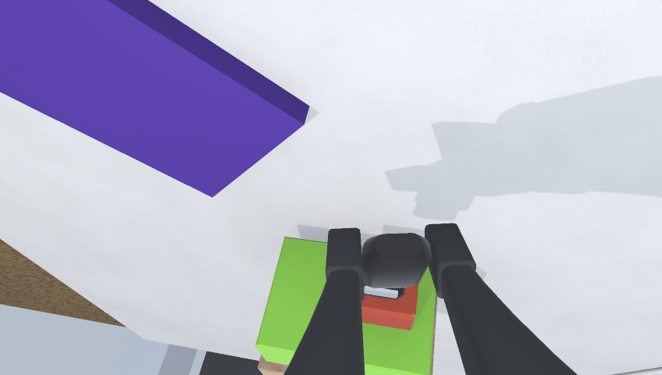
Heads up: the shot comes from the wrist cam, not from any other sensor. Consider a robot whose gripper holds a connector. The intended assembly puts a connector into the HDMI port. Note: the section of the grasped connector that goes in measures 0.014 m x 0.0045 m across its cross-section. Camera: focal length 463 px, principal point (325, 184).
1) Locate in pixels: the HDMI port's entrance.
(381, 289)

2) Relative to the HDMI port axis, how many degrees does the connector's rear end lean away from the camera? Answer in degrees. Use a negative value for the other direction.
-8

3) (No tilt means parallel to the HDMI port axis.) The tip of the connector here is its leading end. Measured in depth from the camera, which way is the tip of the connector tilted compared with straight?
Away from the camera

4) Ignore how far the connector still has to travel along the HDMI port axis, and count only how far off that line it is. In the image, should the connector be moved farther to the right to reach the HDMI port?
No

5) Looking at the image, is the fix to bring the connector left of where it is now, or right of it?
The fix is to bring it left.

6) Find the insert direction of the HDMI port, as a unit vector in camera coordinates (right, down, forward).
[0.07, 0.56, 0.83]

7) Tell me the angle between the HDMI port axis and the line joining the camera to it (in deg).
21

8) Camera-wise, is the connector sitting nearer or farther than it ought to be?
nearer

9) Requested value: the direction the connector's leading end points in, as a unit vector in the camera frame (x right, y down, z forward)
[0.06, 0.44, 0.90]

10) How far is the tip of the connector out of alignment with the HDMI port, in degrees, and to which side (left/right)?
2 degrees, left

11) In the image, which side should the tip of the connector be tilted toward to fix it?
Right

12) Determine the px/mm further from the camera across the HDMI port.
2.9

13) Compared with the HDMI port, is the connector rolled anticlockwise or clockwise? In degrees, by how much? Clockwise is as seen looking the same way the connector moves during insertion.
11° anticlockwise

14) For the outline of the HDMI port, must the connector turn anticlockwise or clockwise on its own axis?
Clockwise

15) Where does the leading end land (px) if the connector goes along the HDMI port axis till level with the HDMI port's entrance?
(387, 296)

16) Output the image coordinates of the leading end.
(389, 280)

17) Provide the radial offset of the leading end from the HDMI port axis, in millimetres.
3.1
